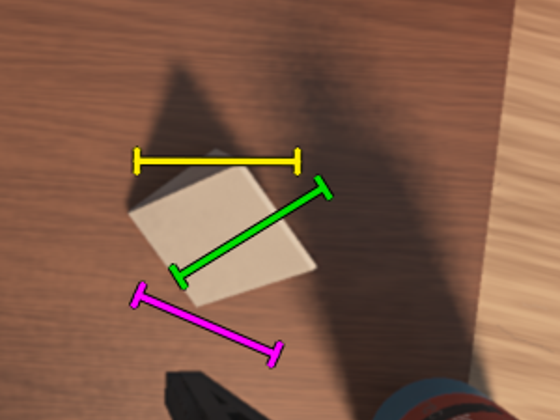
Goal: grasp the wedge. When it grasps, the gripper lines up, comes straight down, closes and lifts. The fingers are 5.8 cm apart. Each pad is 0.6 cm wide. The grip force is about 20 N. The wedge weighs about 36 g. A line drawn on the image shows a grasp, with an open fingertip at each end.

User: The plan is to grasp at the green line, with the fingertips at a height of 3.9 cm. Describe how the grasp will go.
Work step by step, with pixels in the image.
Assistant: Open fingertips: (178, 277) and (323, 187)
Way in: clear.
Between the pads: nothing. They close 0.2 cm short of it.
Answer: The fingers miss it, and close on air.
